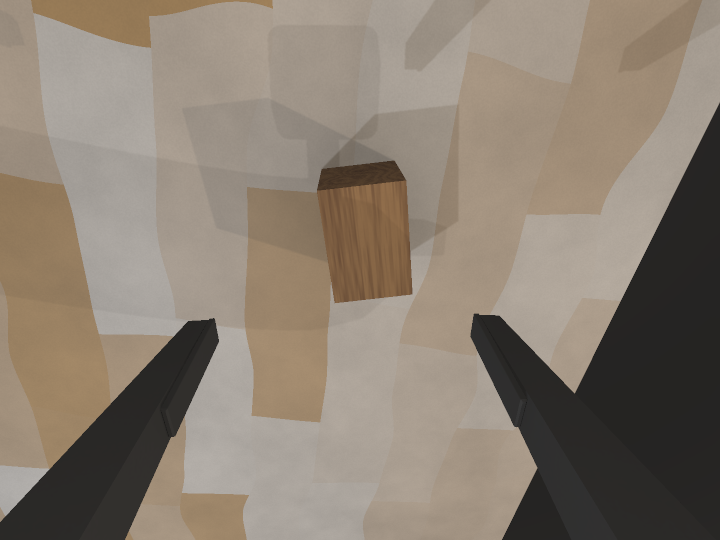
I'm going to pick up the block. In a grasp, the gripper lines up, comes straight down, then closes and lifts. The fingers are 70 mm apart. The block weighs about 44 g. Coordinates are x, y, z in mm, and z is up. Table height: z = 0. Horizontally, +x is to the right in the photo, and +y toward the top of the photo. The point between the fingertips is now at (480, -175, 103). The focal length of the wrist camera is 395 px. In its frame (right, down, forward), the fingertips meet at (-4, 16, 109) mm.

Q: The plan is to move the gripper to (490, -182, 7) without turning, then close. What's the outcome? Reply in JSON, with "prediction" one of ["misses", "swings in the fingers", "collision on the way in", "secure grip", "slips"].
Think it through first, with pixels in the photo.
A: Open fingertips: (294, 229) and (433, 228)
Their height above the table: 7 mm
Way in: clear.
The fingers overlap it by 33 mm from their tips.
Width at the pads: 36 mm
Once gripped, the pads press on it about 5° from head-on.
Weight: about 44 g
Center of mass: (365, 229), 5 mm horizontally from the middle of where it's gripped
The pads can hold that.
Answer: {"prediction": "secure grip"}

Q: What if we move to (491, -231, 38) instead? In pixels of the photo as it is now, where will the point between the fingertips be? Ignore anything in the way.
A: (370, 347)

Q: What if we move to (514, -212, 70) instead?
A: (432, 356)
